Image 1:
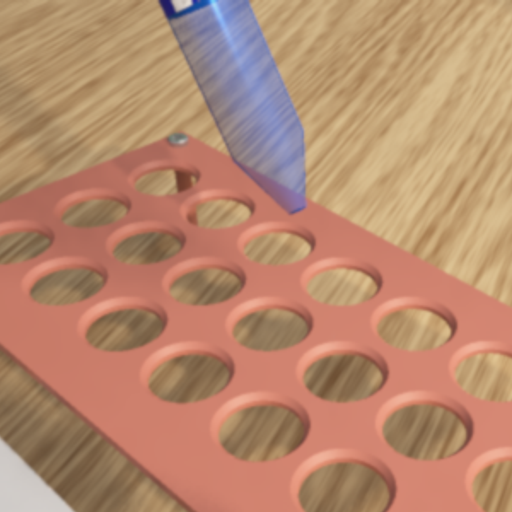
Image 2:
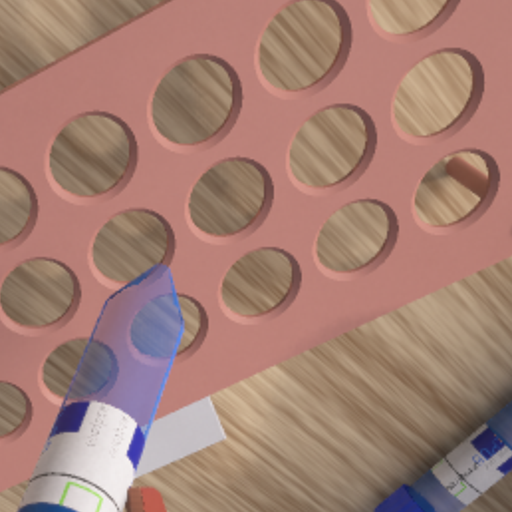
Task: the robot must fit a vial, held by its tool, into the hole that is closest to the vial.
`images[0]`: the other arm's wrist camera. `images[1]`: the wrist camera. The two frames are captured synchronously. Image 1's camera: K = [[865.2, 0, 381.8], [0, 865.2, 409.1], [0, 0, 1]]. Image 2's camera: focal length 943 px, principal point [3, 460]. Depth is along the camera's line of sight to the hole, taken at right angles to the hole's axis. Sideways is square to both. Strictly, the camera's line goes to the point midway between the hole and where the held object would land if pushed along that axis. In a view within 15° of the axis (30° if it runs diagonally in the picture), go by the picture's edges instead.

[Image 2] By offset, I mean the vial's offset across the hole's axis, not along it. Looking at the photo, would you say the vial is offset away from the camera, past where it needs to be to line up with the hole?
No
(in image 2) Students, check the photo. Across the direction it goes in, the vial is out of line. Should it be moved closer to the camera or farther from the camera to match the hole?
Farther
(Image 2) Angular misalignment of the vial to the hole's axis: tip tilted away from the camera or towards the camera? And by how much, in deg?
towards, 1°
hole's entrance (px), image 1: [269, 323]
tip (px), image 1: [297, 210]
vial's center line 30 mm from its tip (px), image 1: [233, 68]
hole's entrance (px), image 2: [131, 250]
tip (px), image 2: [161, 271]
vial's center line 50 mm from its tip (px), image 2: [87, 466]
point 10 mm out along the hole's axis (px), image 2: [141, 270]
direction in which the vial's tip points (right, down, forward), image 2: [0.34, -0.76, 0.56]
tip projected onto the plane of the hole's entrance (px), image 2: [130, 217]
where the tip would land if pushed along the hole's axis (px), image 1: [302, 313]
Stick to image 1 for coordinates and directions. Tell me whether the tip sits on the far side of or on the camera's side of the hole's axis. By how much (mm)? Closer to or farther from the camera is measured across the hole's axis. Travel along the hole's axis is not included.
far side, 2.9 mm
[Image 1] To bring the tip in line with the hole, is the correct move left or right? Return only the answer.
left
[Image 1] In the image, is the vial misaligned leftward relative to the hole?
No
